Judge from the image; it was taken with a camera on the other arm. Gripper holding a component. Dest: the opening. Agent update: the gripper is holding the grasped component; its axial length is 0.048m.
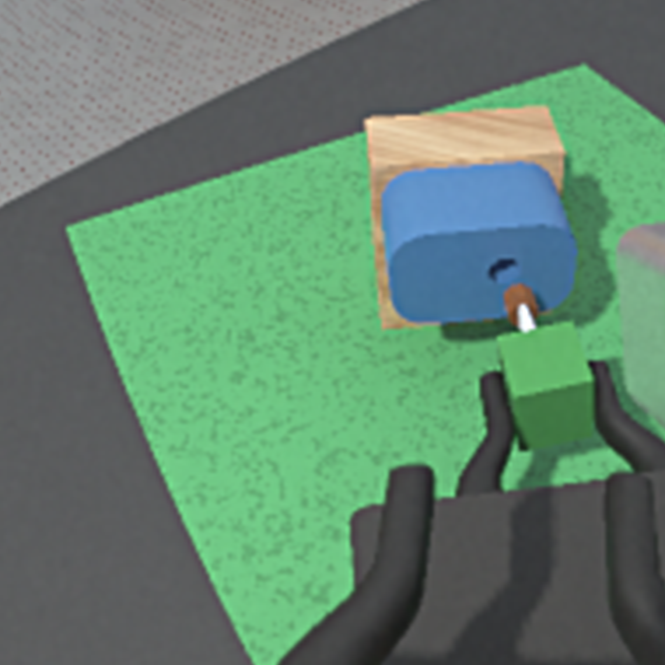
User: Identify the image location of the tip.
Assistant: x=517, y=294

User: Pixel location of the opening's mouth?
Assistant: x=504, y=271

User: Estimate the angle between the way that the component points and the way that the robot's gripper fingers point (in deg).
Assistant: 3 deg

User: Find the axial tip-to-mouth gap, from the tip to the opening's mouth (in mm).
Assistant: 5.0 mm

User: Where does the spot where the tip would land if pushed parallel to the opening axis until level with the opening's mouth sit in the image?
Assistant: x=513, y=282

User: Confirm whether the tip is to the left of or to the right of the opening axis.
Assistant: right

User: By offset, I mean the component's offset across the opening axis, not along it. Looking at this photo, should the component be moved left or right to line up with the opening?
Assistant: It should be moved left.

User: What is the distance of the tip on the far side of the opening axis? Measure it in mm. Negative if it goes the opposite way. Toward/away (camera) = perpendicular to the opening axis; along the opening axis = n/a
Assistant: 5.7

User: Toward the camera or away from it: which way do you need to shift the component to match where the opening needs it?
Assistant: Toward
